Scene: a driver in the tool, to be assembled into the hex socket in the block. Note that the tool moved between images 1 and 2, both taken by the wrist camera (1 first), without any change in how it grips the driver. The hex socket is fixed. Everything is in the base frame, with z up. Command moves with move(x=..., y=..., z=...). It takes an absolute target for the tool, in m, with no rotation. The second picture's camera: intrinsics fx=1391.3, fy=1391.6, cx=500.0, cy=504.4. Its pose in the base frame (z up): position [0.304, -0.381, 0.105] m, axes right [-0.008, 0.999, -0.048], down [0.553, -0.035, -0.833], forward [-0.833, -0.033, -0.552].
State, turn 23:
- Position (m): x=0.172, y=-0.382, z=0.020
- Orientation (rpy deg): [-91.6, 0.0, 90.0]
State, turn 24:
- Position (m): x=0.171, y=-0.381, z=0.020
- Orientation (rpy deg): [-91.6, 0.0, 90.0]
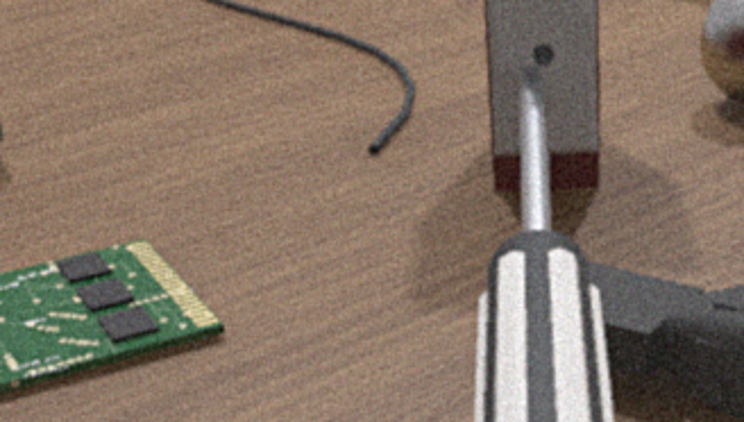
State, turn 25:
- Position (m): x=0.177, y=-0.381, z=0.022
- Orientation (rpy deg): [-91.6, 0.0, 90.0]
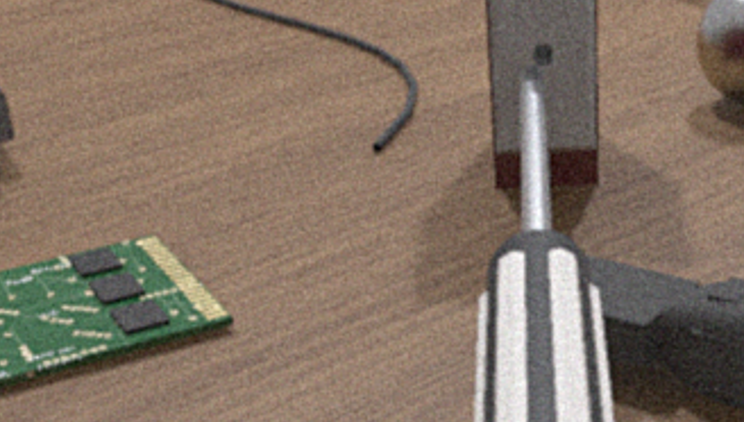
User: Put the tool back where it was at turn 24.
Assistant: move(x=0.171, y=-0.381, z=0.020)
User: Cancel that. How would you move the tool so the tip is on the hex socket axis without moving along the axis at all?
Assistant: move(x=0.177, y=-0.379, z=0.024)
